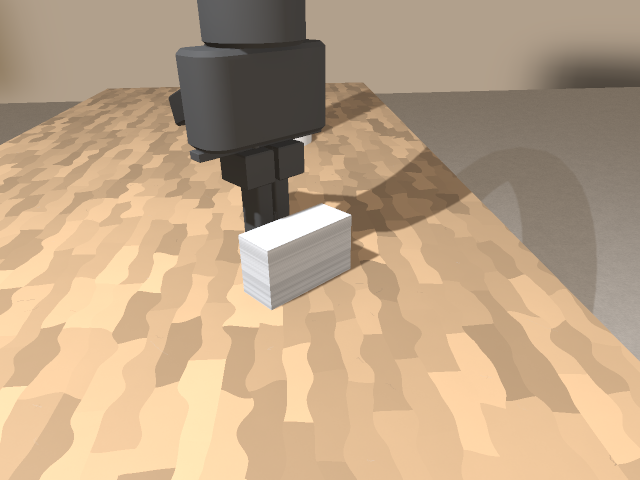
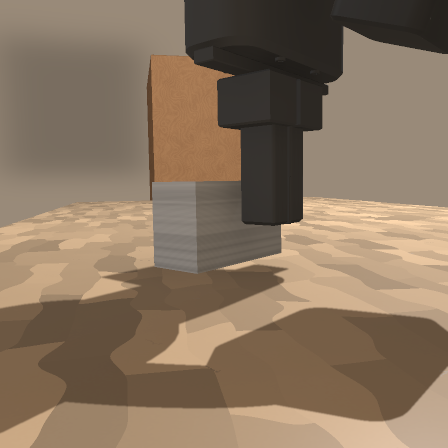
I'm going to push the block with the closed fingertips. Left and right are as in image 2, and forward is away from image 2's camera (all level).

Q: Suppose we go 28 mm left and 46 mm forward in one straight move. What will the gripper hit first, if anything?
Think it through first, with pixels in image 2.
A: Path of the gripper's tip: (272, 222) to (220, 217)
Height above the table: 23 mm to 23 mm
After 10 mm, a finger hits the block at (259, 216).
Answer: The block
